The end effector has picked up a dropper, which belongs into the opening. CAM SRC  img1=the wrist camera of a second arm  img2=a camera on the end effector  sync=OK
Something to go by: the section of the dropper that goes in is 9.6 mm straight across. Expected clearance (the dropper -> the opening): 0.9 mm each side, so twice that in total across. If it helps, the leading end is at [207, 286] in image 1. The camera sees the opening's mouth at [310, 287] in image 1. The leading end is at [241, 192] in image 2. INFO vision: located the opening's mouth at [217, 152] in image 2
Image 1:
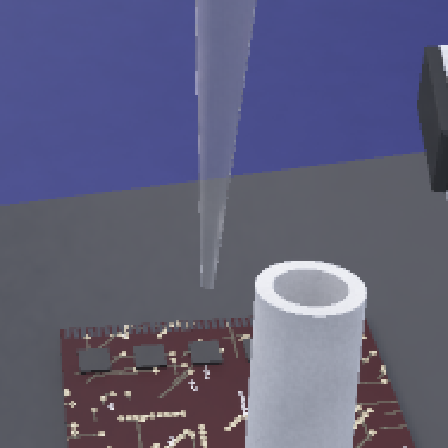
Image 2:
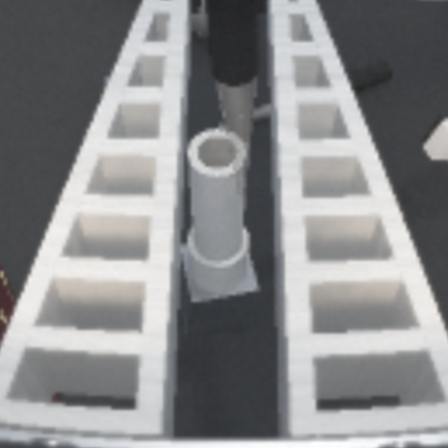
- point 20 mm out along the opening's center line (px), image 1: [320, 166]
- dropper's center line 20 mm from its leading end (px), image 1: [215, 162]
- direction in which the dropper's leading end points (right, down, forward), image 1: [-0.05, 0.95, 0.30]
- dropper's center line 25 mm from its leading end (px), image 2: [238, 140]
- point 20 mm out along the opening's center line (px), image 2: [216, 109]
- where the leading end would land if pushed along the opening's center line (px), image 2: [241, 193]
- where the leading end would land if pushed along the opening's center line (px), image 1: [207, 287]
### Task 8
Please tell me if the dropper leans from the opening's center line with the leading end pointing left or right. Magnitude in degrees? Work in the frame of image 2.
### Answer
2° right
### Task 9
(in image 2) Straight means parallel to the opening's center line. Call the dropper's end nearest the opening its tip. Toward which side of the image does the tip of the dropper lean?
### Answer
Right
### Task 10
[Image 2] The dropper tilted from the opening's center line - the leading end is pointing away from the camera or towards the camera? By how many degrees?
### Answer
0°
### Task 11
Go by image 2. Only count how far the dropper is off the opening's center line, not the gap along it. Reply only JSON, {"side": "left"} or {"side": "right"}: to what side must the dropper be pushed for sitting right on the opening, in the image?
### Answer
{"side": "left"}
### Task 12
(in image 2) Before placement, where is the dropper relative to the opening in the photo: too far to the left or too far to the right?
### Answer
It's too far to the right.
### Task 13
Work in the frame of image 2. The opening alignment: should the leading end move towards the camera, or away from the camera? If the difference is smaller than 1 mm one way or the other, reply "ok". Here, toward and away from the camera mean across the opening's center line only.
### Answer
away
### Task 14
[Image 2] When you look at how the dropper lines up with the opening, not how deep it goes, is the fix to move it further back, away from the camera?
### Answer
Yes
